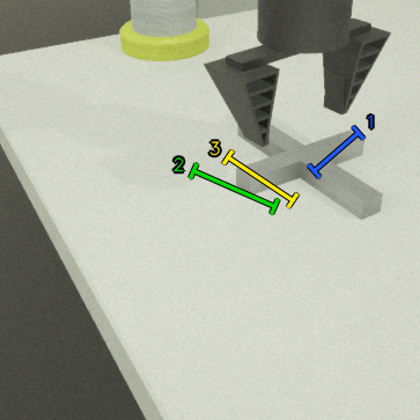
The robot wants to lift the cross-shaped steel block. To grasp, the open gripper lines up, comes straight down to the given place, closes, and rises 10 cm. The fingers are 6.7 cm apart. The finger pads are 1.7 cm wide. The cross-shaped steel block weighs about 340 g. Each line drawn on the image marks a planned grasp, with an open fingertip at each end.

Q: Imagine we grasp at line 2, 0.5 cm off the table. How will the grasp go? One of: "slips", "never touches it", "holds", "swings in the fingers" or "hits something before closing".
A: slips
